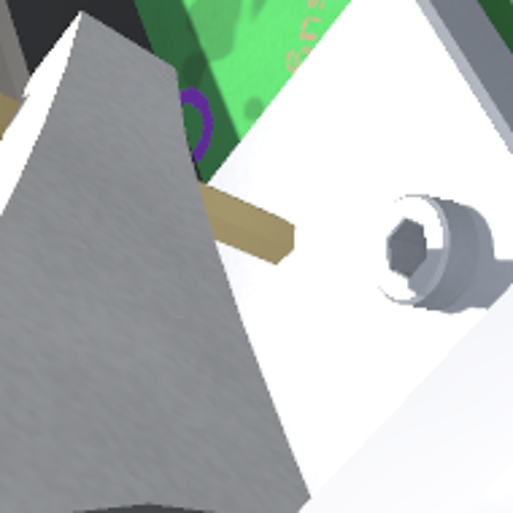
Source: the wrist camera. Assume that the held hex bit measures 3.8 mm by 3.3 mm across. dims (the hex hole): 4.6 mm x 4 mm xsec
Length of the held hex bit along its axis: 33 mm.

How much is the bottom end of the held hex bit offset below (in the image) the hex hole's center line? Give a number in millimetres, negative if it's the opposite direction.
1.4

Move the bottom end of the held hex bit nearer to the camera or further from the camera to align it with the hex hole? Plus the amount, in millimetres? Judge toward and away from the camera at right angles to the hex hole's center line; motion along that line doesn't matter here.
Nearer, 3.9 mm

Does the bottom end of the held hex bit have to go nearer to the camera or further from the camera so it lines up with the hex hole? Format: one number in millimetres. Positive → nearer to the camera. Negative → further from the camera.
3.9

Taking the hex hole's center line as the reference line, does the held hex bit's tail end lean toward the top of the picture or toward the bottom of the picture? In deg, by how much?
Up, 8 deg

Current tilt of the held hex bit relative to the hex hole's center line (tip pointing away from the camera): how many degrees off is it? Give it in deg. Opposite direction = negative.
8

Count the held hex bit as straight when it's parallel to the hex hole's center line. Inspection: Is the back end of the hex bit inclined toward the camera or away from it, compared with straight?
The back end is inclined 8° toward the camera.

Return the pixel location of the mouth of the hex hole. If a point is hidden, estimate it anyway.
(406, 247)

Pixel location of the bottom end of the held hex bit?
(279, 241)

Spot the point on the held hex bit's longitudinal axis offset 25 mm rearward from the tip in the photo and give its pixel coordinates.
(43, 139)

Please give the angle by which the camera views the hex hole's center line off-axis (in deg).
46 deg

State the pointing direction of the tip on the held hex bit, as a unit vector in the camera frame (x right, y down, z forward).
[0.59, 0.43, 0.69]

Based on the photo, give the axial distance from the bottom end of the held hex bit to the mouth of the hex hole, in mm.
9.4 mm

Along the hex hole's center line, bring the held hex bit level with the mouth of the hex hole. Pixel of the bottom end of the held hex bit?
(368, 259)
